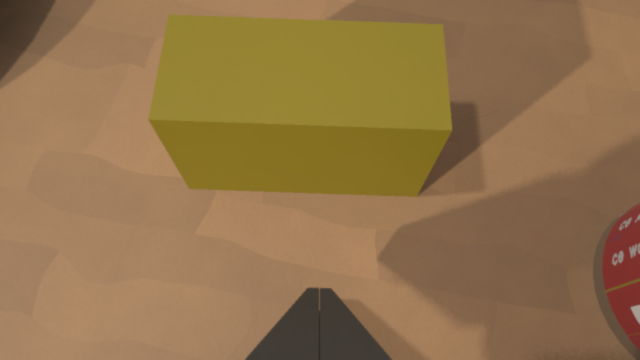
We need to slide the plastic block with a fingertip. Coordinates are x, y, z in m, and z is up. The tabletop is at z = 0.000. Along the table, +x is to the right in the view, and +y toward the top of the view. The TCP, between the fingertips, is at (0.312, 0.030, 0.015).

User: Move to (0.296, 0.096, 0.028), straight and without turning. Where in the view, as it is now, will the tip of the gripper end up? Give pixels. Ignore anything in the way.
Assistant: (260, 39)

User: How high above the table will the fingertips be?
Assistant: 0.028 m

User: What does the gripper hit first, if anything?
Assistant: The plastic block

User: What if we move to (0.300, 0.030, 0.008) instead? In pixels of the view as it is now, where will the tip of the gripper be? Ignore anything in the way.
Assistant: (270, 299)

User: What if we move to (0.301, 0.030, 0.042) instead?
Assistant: (261, 267)

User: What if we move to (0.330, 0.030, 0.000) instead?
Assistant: (385, 305)
